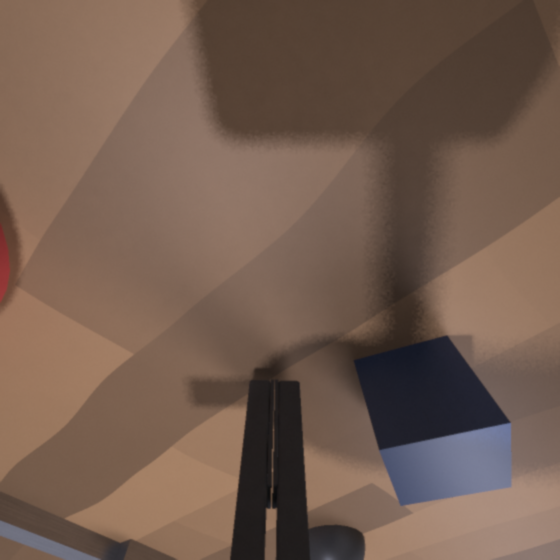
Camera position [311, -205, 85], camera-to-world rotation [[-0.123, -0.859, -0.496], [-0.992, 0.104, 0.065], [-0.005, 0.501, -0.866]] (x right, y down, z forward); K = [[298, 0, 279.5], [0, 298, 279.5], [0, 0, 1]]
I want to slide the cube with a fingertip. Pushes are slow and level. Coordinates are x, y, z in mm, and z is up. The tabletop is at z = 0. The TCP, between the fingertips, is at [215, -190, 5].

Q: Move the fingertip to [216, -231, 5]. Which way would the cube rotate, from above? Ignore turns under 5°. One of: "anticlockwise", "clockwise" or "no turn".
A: clockwise
